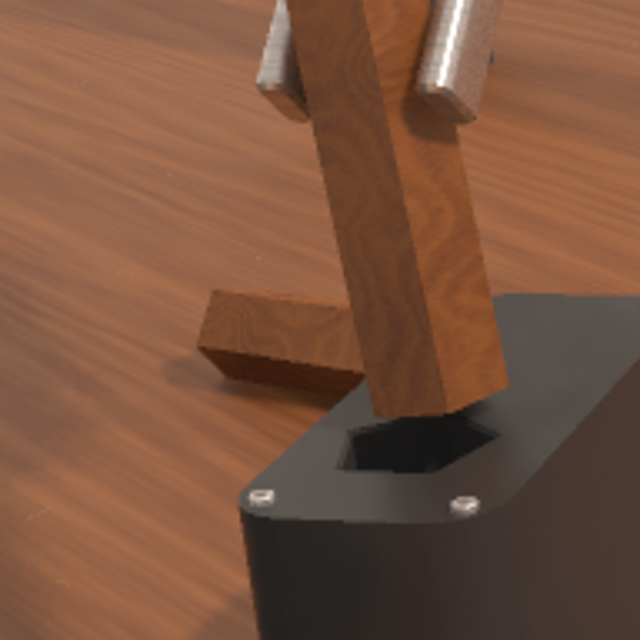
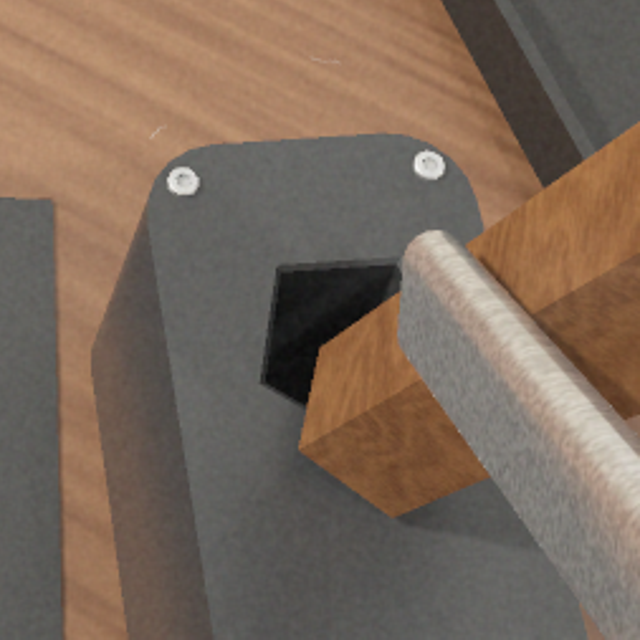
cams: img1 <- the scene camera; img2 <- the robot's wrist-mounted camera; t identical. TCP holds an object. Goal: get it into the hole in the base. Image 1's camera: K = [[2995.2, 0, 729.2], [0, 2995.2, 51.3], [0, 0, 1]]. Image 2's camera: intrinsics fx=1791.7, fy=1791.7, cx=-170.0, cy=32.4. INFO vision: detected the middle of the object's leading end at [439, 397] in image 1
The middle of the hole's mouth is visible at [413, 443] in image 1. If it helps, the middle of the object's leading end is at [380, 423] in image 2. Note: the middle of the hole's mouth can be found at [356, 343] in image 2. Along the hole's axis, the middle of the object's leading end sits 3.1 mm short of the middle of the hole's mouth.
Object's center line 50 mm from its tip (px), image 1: [375, 92]
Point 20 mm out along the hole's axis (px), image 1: [396, 322]
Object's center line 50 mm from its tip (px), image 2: [575, 316]
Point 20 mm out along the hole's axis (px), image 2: [398, 291]
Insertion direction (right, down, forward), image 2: [0.01, 0.46, 0.89]
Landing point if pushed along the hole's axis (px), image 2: [374, 430]
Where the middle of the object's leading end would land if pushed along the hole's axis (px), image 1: [441, 415]
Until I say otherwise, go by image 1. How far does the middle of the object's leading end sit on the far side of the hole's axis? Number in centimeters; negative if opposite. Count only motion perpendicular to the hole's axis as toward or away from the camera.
+1.00
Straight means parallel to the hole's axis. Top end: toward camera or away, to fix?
toward
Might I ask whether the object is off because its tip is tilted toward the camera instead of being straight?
Yes
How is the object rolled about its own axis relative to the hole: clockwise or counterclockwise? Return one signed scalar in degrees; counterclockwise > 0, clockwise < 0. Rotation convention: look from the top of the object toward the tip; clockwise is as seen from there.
-4
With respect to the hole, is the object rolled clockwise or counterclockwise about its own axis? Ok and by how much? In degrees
Clockwise, 4°
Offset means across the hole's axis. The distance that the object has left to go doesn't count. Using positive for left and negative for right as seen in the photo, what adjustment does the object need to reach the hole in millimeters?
+5.0 mm
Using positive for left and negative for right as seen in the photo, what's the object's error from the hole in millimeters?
-5.0 mm
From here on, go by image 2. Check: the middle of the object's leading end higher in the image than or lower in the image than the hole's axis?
Lower
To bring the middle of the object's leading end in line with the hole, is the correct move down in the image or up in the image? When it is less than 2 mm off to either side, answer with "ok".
Up
